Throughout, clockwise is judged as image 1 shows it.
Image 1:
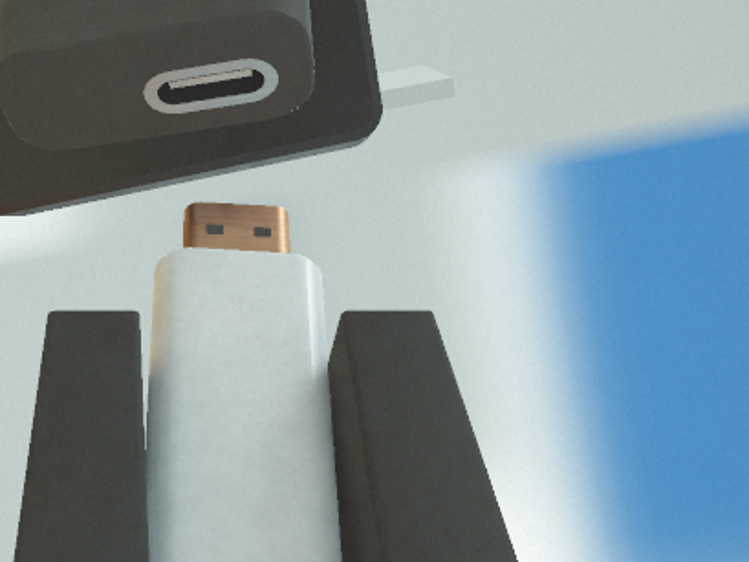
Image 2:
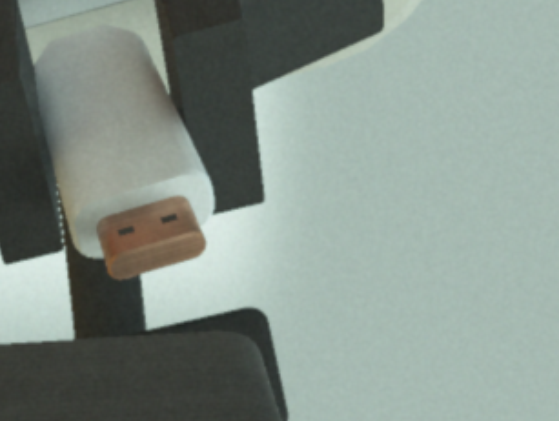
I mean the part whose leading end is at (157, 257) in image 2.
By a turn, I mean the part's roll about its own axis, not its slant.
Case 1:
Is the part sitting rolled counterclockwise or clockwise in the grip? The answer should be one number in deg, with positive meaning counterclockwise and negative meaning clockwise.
-0.7
